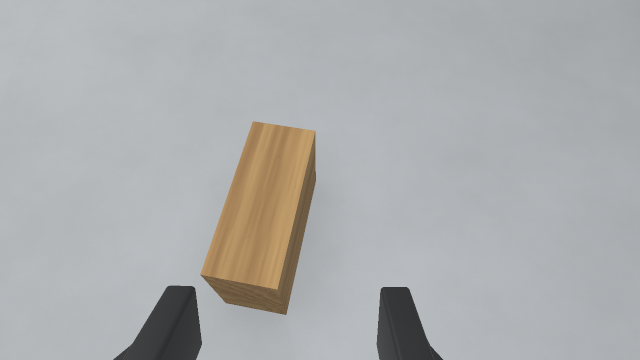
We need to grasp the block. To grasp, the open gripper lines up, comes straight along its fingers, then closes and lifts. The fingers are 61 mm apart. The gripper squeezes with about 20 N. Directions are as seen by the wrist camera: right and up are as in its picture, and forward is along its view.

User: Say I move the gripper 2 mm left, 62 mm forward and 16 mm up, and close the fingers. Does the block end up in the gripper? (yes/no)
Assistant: no

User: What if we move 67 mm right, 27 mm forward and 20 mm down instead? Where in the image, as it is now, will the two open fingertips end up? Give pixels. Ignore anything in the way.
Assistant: (383, 341) and (532, 342)

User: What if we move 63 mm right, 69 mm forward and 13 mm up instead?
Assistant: (363, 245) and (480, 246)

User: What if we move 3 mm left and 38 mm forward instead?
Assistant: (219, 286) and (359, 287)

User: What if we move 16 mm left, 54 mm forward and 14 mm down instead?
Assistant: (200, 307) and (327, 307)

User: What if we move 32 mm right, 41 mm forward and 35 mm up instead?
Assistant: (298, 205) and (435, 206)

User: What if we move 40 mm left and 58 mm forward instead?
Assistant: (152, 275) and (277, 276)

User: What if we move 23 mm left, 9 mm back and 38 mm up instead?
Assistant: (117, 205) and (309, 206)
